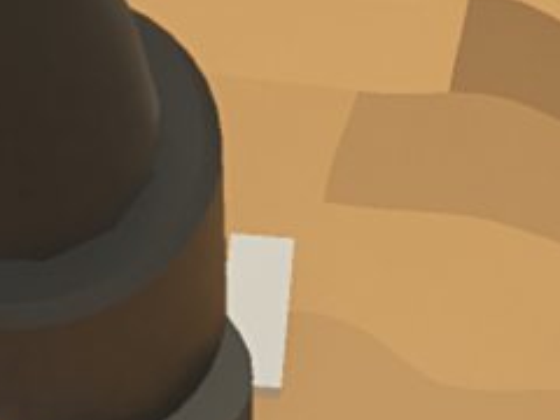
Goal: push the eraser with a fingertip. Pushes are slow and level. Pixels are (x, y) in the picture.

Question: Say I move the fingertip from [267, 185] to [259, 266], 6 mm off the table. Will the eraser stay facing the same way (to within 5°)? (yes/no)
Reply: yes
